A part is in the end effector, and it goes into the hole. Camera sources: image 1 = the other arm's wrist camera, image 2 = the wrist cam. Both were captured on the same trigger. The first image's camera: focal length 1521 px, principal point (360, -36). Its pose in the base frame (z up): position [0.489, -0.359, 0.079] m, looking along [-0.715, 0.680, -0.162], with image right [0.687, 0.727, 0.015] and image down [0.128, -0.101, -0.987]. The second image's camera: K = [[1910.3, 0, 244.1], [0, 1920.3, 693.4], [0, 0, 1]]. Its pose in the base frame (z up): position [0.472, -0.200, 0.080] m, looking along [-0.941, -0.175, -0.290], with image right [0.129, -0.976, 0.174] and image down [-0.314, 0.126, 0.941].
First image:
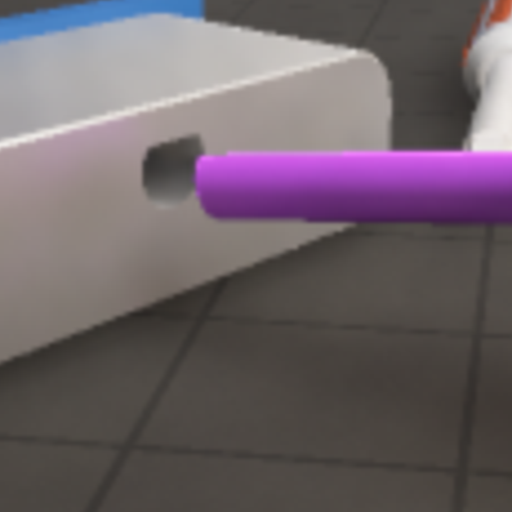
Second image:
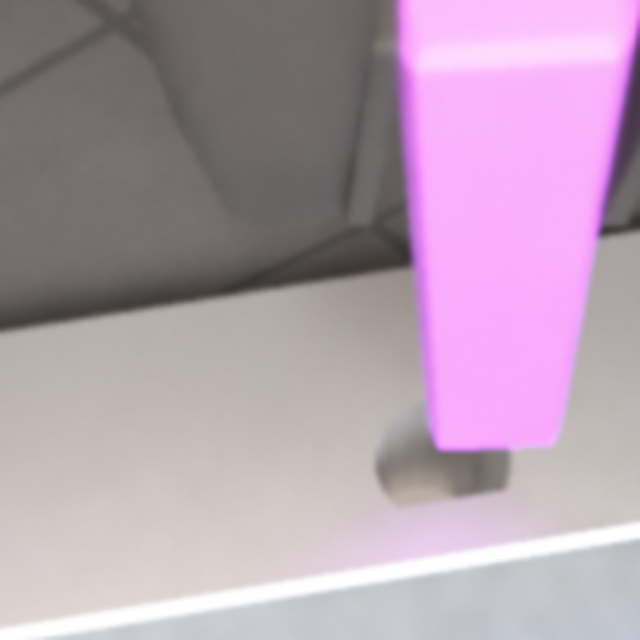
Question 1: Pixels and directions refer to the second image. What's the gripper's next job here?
Tilt the part's rear end 3.5° to the right and 12.5° further from the camera, pivoting on its tip. Turn it 10.0° anticlockwise, as seen from its rear end. Move the part 3 mm to the left. Then slide it straight in.
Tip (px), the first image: (216, 178)
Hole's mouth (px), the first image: (173, 165)
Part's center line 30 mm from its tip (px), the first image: (428, 178)
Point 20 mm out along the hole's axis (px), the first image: (288, 197)
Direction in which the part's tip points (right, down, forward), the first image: [-0.85, 0.07, 0.52]
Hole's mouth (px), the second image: (443, 461)
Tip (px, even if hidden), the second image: (494, 411)
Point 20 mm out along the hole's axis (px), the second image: (470, 345)
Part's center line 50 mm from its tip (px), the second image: (506, 159)
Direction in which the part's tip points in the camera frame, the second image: [0.12, 0.10, 0.99]
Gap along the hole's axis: 10 mm
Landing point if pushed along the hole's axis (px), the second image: (478, 467)
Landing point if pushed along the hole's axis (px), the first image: (158, 162)
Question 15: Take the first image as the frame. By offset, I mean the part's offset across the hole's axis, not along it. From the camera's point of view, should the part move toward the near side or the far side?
Toward the far side.
